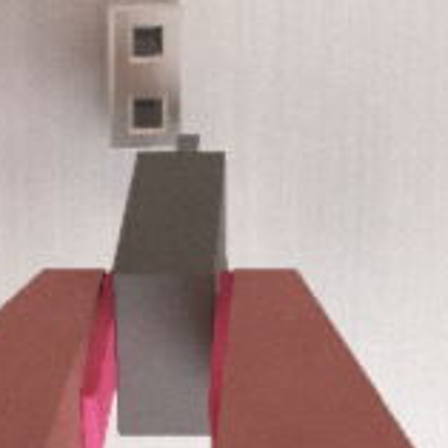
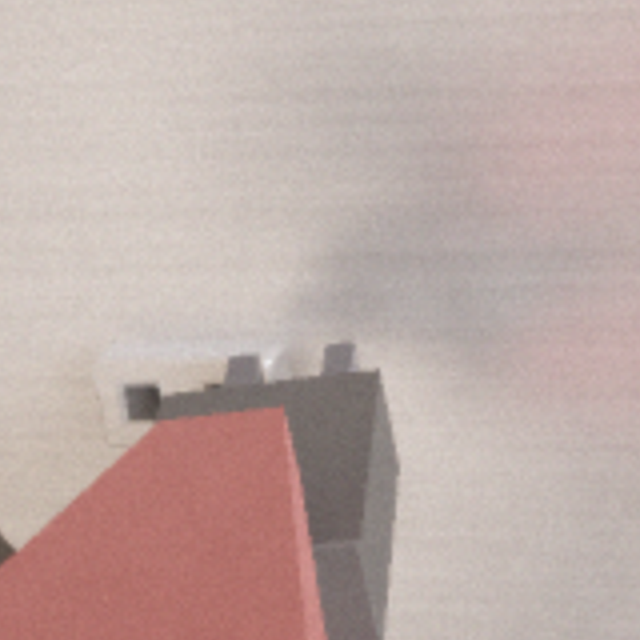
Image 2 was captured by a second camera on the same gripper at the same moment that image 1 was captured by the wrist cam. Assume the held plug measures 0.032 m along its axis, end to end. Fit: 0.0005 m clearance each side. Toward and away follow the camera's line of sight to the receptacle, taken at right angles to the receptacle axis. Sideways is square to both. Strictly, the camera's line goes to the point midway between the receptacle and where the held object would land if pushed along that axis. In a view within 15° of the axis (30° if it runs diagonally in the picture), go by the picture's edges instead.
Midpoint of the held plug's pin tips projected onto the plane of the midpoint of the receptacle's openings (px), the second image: [299, 355]
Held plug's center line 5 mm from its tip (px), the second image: [288, 393]
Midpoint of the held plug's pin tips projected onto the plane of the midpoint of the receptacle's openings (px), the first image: [188, 173]
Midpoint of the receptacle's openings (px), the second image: [185, 405]
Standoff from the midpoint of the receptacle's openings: 1.4 mm
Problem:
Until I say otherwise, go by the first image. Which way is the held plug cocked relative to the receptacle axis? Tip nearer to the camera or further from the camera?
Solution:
Nearer
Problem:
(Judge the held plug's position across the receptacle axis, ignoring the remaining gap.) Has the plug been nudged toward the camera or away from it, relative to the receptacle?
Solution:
Away from it
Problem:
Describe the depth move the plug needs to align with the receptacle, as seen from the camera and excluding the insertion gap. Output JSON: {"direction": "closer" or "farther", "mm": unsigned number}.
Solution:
{"direction": "closer", "mm": 11.7}
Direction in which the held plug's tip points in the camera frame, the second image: [0.02, -0.53, 0.85]
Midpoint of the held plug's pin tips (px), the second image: [294, 361]
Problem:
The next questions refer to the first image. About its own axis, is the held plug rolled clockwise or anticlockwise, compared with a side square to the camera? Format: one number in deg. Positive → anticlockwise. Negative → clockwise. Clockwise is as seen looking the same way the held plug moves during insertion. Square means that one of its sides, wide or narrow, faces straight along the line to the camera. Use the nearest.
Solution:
+8
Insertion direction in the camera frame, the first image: [-0.20, -0.08, 0.98]
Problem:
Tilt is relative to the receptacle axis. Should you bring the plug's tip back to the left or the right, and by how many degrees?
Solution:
The left, 15°
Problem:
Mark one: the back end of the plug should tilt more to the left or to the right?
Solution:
right
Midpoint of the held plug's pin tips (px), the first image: [190, 177]
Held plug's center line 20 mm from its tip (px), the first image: [176, 278]
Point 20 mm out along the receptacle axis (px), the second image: [89, 504]
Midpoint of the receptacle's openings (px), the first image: [148, 78]
